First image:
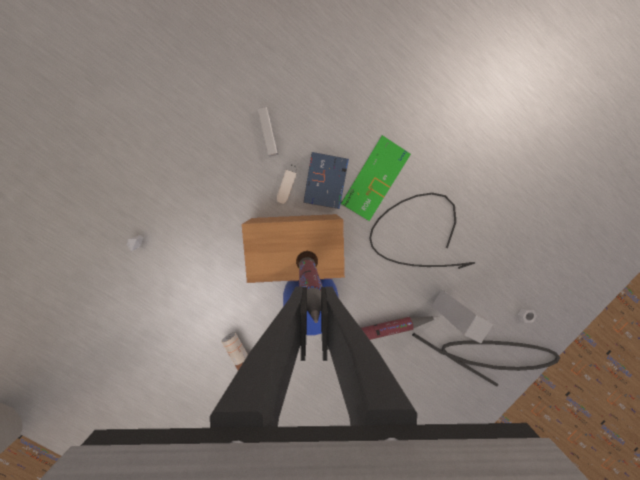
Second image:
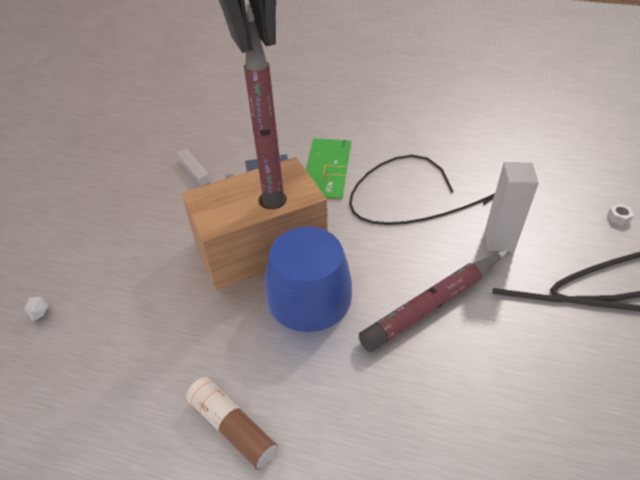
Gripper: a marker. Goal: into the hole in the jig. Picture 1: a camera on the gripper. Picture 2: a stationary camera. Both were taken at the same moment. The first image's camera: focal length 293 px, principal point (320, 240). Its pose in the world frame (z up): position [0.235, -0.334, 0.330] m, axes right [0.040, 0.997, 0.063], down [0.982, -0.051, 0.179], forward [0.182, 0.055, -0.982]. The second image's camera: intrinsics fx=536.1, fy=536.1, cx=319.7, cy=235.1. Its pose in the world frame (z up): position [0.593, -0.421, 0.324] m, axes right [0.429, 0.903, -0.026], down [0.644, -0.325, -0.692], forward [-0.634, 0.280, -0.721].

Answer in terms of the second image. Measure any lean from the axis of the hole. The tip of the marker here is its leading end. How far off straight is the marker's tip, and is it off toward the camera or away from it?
4.3°, toward the camera
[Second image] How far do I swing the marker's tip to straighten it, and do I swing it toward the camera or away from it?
4.3°, away from the camera
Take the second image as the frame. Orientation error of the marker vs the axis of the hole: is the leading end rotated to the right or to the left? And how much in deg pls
0.4 degrees right
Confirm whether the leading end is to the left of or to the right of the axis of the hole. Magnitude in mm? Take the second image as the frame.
1 mm right
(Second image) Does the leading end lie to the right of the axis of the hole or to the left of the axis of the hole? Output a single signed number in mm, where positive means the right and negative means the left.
1
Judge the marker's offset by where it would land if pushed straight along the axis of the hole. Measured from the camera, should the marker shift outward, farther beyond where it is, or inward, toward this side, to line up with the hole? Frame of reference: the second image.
Outward
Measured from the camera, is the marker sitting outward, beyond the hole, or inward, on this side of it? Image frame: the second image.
Inward
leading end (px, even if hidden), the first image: (307, 265)
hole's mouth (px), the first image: (307, 261)
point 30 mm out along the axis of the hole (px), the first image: (307, 270)
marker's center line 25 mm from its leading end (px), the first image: (308, 270)
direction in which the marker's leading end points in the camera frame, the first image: [-0.07, -0.11, 0.99]
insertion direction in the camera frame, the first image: [-0.06, -0.18, 0.98]
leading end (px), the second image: (274, 201)
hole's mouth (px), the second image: (272, 199)
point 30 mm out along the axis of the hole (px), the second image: (268, 168)
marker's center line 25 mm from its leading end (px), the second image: (270, 174)
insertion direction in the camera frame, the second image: [0.03, 0.69, 0.72]
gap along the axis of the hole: 1 mm
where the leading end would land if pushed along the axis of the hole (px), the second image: (274, 202)
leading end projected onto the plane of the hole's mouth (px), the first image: (307, 265)
